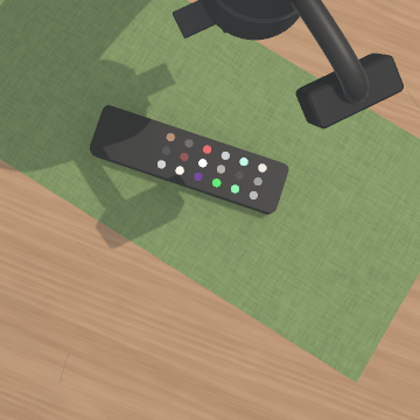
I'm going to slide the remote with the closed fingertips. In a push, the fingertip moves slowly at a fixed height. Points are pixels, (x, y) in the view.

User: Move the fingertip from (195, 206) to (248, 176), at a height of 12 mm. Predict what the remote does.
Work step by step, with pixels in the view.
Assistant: In the view, it goes mostly right.
The center of mass is at (188, 159).
The push's line passes below the center of mass.
Pushing right, below the center of mass, turns it counterclockwise.
Answer: It slides, and turns counterclockwise by about 20° (seen from above).
